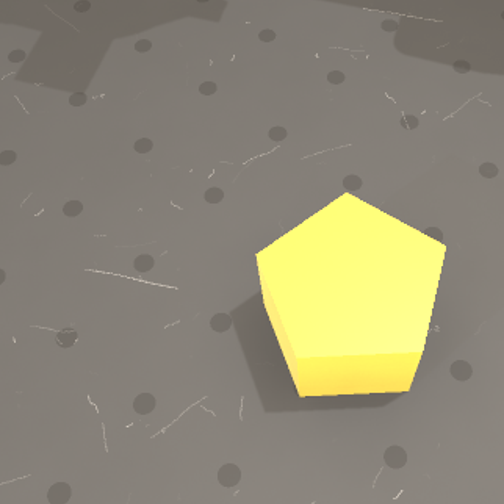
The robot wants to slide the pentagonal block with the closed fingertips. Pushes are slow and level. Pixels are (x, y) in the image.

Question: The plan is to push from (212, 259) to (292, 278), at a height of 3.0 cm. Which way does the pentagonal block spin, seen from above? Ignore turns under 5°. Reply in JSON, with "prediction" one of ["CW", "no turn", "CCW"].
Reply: {"prediction": "no turn"}

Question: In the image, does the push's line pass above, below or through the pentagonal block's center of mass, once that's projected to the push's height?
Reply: Through it

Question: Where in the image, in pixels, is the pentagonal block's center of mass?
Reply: (351, 303)
